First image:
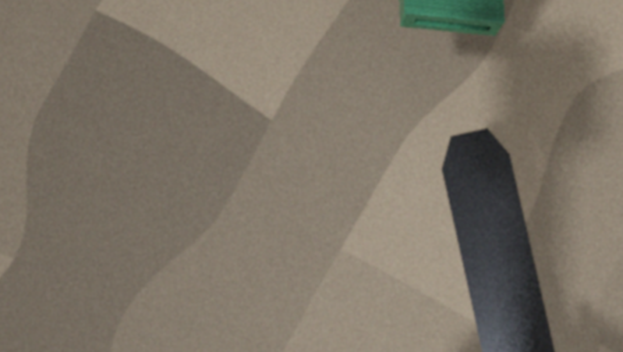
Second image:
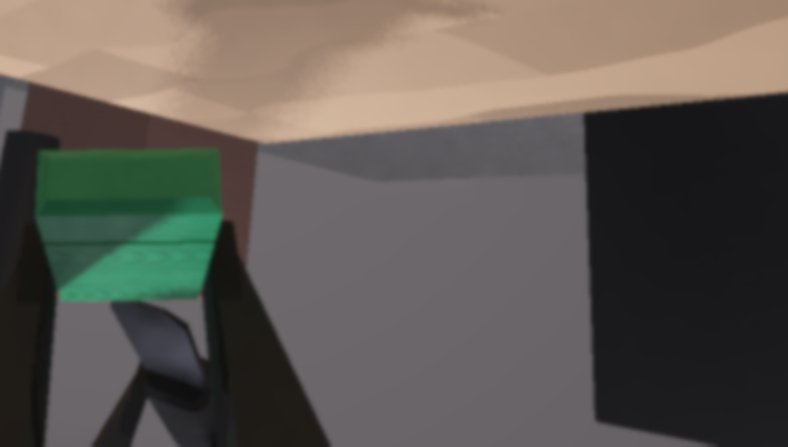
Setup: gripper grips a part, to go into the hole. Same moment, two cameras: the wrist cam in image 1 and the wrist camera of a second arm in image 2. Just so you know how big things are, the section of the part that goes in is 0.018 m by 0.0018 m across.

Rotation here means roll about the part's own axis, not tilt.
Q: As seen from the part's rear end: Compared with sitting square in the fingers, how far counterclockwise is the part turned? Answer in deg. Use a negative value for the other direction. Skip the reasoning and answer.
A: 0.3
